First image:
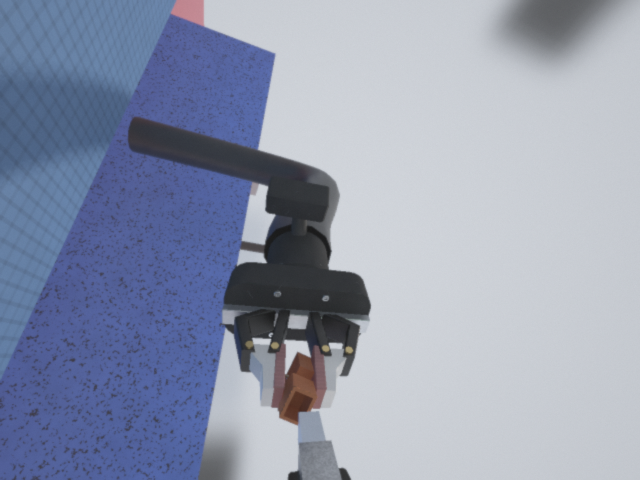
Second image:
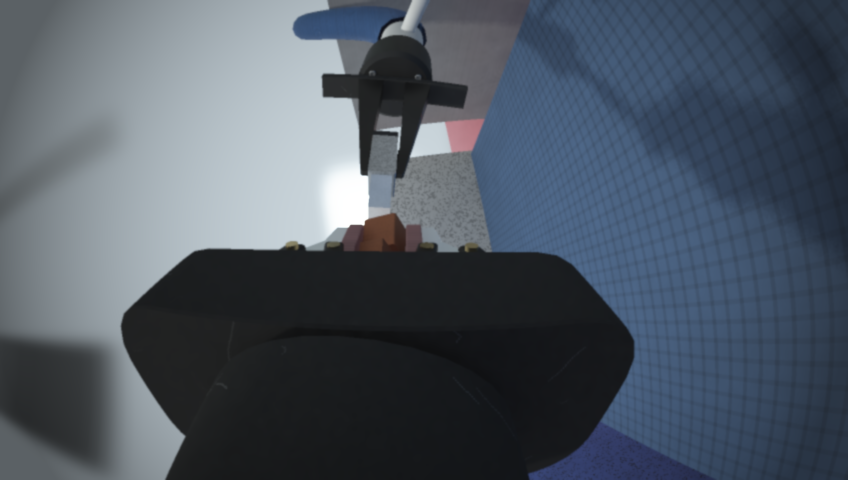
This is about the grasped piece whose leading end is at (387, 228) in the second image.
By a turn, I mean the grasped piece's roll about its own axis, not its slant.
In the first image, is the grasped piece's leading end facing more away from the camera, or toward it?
Toward

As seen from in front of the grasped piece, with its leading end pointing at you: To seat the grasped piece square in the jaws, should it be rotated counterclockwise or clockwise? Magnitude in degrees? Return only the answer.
Counterclockwise, 21°
